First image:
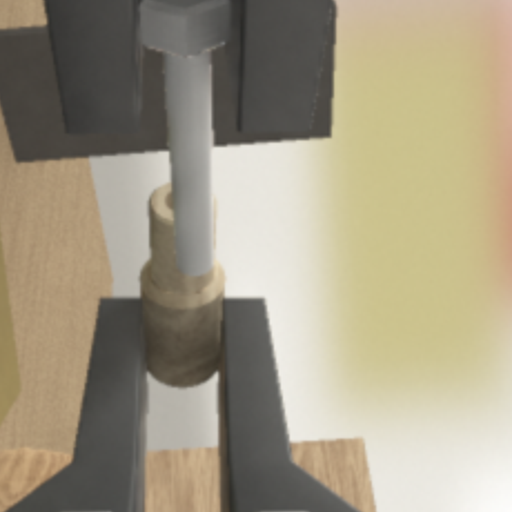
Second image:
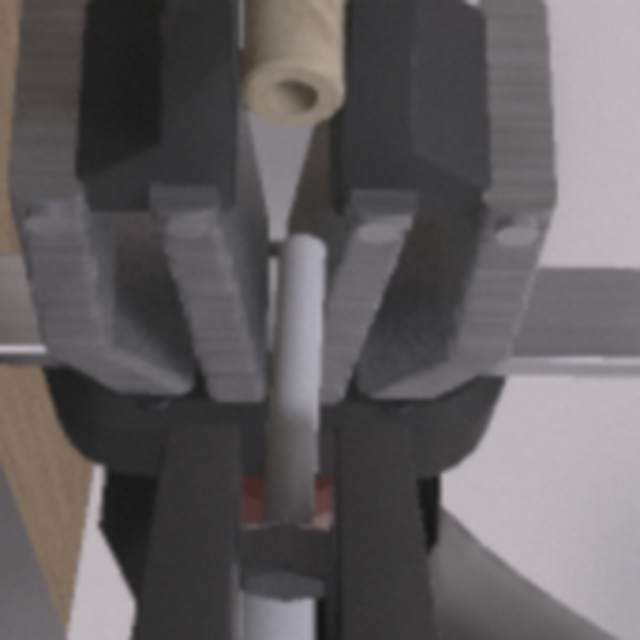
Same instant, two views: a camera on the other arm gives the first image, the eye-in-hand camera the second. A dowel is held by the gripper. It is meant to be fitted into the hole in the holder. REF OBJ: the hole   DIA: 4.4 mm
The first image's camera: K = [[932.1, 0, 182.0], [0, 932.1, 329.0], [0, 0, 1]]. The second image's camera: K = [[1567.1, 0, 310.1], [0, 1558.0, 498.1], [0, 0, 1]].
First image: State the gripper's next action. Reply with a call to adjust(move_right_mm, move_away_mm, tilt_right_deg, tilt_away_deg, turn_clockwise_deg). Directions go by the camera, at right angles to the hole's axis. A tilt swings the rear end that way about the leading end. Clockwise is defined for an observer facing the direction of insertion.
adjust(-1.5, 15.3, 2, 1, 0)
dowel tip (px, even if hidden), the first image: (195, 265)
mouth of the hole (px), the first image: (182, 200)
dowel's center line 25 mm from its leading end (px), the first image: (187, 65)
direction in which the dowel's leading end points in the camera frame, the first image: [0.04, 0.65, 0.76]
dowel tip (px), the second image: (301, 244)
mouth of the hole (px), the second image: (291, 97)
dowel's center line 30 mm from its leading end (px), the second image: (286, 557)
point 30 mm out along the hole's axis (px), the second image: (288, 426)
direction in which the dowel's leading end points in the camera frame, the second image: [0.04, -0.92, 0.39]
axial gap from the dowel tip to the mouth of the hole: 4.1 mm
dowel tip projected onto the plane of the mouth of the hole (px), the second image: (302, 206)
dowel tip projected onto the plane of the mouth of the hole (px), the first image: (194, 291)
